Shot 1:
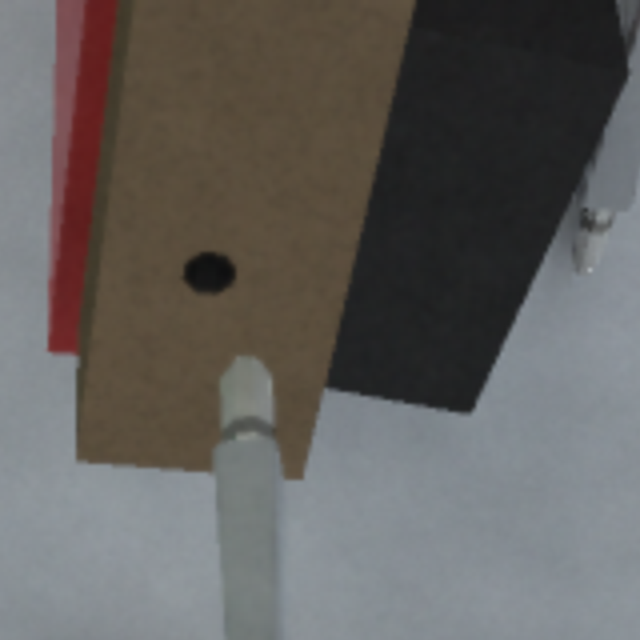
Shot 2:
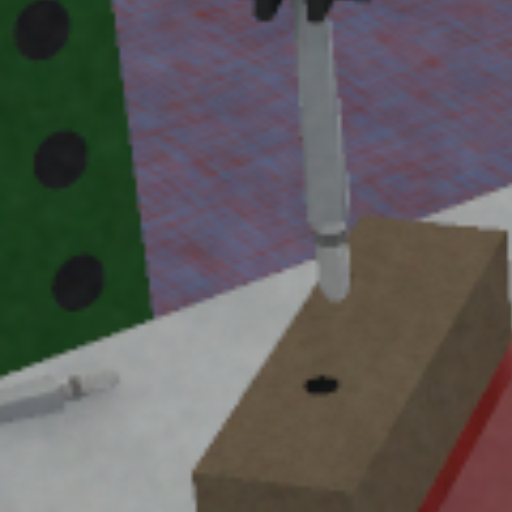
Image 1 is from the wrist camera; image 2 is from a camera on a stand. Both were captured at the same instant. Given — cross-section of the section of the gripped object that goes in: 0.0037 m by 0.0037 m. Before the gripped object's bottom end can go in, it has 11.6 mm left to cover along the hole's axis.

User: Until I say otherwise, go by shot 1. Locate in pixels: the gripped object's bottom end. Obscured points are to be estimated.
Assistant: x=245, y=365
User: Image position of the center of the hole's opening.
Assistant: x=209, y=273
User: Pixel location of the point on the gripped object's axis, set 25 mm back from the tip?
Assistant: x=255, y=614
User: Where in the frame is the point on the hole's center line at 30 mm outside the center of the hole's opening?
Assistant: x=217, y=555
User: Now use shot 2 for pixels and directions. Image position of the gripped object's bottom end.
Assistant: x=336, y=296
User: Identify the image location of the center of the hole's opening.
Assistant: x=321, y=385
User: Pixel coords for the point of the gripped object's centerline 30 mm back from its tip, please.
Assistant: x=315, y=58
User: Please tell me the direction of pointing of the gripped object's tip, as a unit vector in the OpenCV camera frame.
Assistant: [0.04, 0.78, 0.62]
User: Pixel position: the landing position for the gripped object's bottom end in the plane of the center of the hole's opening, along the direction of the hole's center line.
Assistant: x=344, y=382
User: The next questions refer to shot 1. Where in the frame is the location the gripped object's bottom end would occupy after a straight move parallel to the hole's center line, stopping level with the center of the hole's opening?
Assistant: x=241, y=262
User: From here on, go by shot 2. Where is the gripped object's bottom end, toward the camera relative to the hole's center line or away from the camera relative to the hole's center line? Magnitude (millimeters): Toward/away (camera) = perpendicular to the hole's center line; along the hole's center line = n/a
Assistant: Away, 0.4 mm
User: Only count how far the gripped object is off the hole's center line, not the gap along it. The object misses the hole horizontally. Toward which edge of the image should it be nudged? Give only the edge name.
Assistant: left
